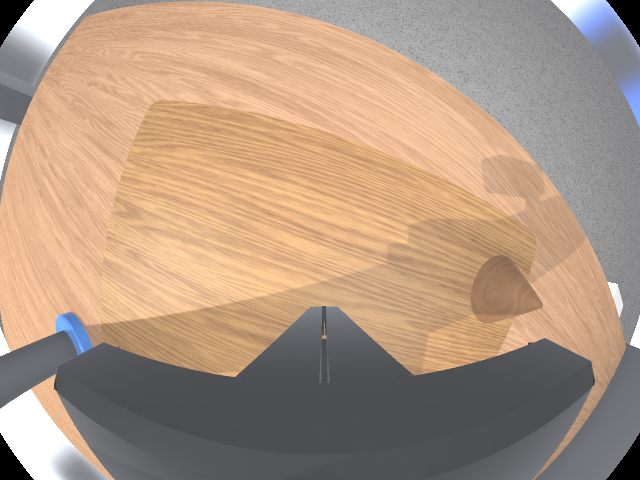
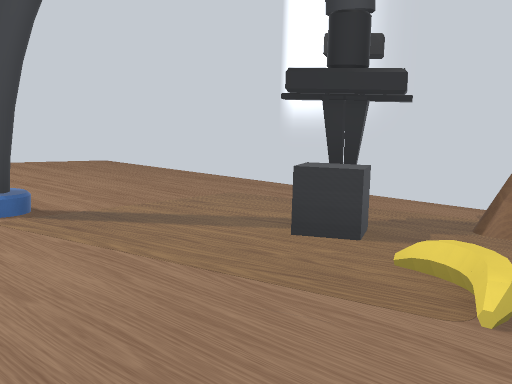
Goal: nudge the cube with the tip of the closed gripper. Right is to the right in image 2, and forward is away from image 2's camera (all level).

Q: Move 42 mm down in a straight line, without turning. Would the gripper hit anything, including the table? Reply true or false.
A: true
